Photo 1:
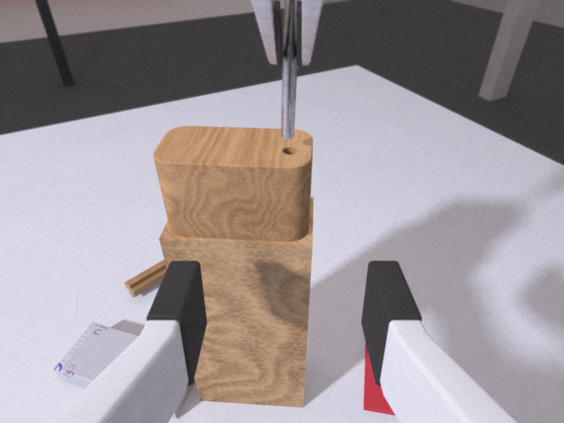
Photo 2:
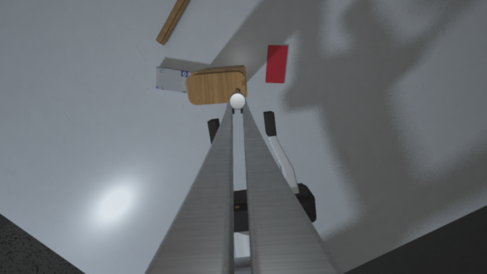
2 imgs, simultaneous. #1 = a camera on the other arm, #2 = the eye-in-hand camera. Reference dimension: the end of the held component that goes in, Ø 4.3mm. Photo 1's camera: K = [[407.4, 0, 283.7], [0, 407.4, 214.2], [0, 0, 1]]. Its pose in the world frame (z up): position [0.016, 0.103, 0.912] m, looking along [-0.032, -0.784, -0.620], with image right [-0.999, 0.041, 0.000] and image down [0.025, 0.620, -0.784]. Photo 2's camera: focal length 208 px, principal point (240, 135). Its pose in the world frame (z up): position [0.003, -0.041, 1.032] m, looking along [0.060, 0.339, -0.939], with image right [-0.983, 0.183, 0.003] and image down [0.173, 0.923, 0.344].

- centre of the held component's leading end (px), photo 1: (287, 136)
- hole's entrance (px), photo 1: (289, 150)
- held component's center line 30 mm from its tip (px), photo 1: (291, 36)
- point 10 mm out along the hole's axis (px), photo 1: (290, 122)
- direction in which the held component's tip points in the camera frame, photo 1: [-0.03, 0.81, 0.58]
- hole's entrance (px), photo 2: (237, 90)
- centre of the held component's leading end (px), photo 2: (236, 91)
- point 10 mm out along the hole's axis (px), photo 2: (237, 92)
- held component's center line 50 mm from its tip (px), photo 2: (237, 99)
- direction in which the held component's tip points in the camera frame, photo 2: [-0.03, -0.30, 0.95]
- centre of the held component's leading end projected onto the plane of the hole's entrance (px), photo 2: (236, 90)
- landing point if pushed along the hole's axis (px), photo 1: (287, 150)
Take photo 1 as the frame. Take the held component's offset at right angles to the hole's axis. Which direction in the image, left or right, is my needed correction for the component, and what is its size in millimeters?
Right, 0.8 mm
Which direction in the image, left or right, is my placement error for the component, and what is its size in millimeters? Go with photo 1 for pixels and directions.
Left, 0.8 mm
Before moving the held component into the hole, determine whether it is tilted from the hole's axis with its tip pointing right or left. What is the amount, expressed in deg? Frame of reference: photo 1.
left, 2 degrees
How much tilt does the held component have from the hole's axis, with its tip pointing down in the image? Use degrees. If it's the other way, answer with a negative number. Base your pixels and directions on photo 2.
3
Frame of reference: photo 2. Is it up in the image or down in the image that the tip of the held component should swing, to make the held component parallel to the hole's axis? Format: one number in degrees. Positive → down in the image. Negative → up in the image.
-3
